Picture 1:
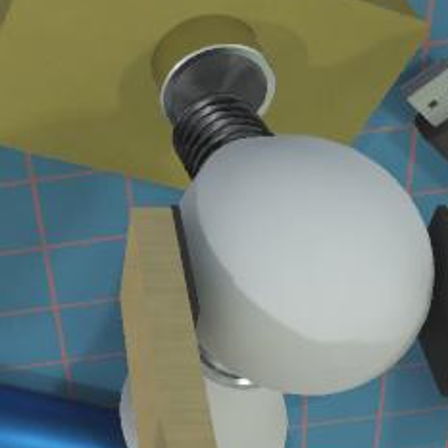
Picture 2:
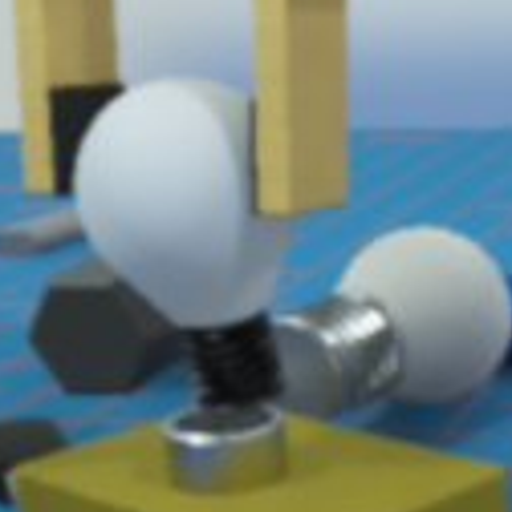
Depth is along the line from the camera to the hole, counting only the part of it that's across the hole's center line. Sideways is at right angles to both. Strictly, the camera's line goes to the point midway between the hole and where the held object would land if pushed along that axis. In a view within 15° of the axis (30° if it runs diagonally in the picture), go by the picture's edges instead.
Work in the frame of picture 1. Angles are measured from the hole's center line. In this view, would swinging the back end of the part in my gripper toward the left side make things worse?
No
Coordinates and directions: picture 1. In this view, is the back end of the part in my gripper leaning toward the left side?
No
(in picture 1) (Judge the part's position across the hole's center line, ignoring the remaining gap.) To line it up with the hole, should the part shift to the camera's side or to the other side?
the camera's side
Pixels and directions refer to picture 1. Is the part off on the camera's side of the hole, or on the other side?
the other side
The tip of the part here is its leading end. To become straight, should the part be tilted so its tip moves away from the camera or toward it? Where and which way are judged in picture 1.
It should be tilted so its tip moves toward the camera.
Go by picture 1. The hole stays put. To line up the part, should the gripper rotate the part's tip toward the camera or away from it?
Rotate the tip 5° toward the camera.
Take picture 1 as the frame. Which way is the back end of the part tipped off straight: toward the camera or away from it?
The back end is tipped toward the camera.
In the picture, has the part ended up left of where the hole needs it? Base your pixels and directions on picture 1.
Yes
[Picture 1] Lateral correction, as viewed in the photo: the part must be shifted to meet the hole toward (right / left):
Right
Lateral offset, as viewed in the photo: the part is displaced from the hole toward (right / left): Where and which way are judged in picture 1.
Left
